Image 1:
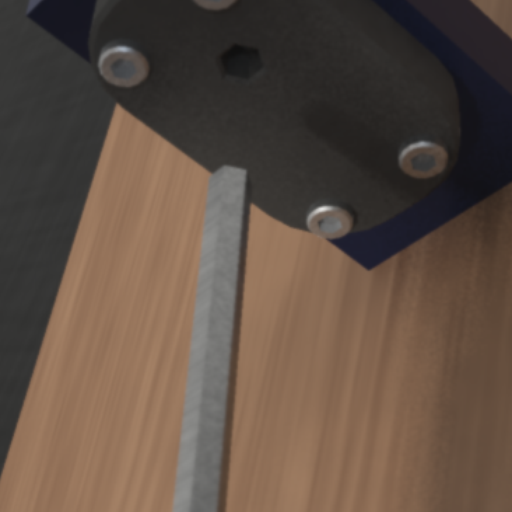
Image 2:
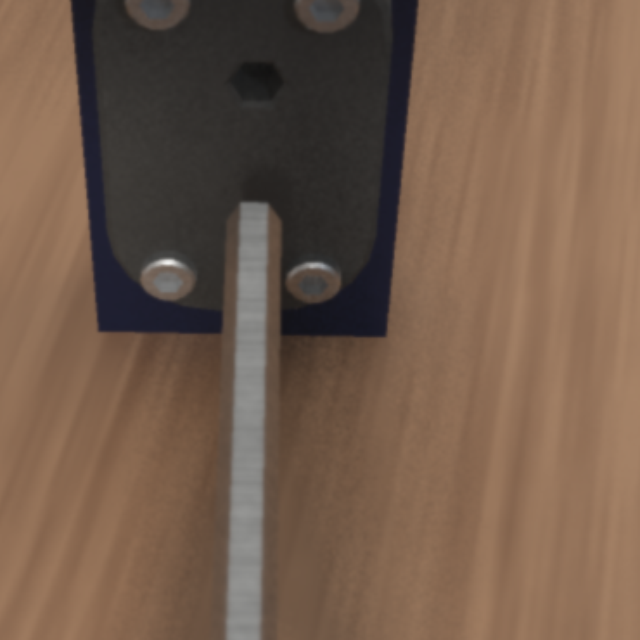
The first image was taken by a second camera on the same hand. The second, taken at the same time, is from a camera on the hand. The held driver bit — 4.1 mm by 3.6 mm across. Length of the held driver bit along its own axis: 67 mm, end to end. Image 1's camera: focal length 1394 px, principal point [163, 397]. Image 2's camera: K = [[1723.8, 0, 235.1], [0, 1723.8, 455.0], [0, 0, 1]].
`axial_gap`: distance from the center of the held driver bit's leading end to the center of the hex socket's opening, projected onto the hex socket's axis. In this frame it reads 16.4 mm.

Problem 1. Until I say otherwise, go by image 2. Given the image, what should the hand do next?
It's lined up and straight, so push it straight in.
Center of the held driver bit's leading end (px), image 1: [230, 179]
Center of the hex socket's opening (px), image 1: [241, 64]
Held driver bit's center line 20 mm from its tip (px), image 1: [215, 346]
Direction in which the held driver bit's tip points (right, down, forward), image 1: [0.10, -0.79, 0.61]
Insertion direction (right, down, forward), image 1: [0.10, -0.79, 0.61]
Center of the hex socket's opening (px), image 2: [257, 85]
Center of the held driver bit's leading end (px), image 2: [254, 218]
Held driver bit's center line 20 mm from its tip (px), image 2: [249, 412]
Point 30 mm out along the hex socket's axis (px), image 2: [249, 345]
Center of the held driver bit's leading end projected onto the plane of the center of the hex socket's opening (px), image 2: [257, 85]
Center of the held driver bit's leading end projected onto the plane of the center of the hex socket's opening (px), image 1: [242, 64]
